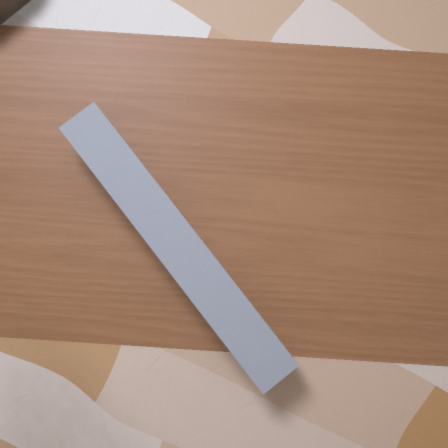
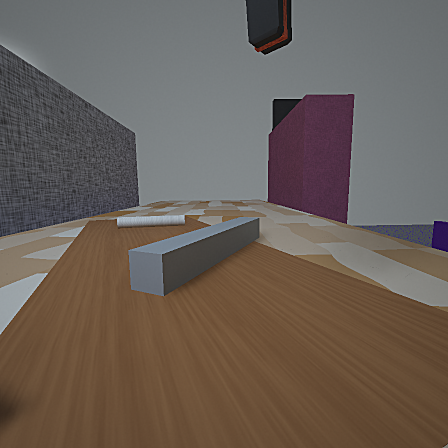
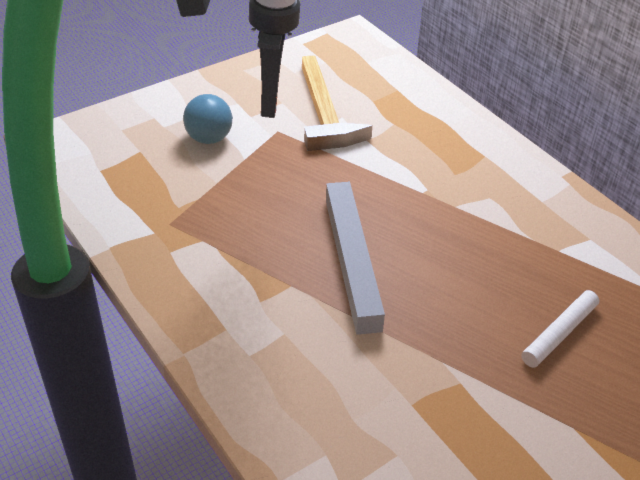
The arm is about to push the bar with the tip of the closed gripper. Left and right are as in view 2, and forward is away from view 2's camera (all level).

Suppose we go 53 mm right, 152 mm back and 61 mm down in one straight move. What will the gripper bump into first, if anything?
Nothing
